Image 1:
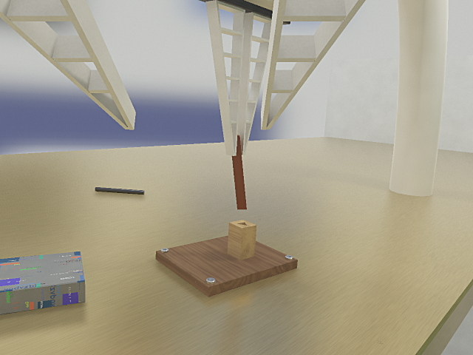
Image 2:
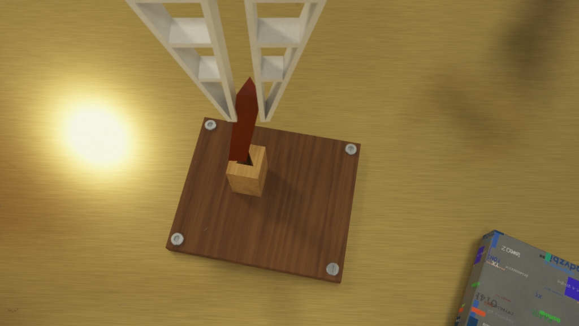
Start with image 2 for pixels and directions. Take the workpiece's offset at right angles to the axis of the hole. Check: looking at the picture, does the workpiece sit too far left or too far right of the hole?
Too far left
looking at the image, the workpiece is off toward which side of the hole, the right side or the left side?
the left side
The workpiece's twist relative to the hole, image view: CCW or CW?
CCW
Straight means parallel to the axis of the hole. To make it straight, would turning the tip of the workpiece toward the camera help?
Yes
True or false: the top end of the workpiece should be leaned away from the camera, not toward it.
True
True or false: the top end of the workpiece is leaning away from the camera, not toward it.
False
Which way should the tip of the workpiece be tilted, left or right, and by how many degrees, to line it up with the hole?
Right, 9 degrees
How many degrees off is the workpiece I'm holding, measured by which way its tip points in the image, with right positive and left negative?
-9°
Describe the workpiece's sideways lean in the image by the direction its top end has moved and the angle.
Right, 9°
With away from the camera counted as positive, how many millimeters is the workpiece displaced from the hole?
-2.6 mm
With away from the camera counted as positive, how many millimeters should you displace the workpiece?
2.6 mm
